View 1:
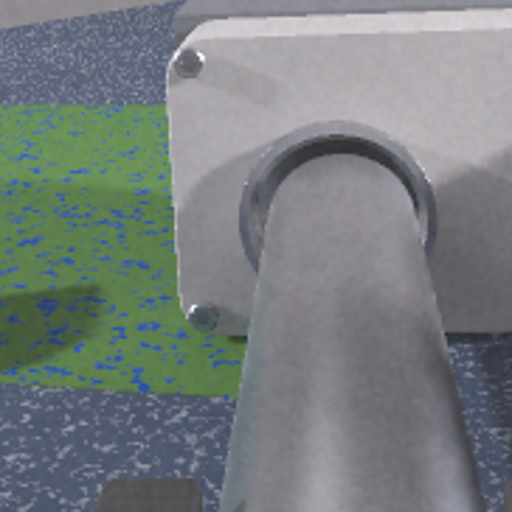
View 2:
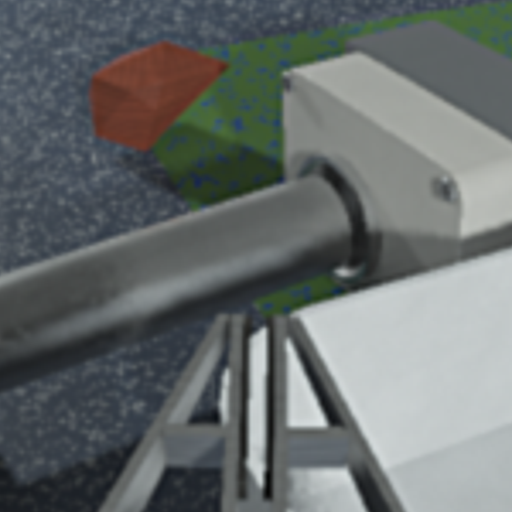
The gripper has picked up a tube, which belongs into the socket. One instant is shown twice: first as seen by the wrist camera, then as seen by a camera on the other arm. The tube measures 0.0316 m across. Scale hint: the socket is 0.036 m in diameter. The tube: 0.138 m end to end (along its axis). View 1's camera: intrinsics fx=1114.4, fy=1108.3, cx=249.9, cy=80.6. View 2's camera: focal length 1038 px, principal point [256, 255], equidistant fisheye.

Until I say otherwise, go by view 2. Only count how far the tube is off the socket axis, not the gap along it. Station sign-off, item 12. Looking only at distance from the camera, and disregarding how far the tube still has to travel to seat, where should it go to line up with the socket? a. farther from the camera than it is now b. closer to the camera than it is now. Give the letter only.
a
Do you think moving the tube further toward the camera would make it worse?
Yes
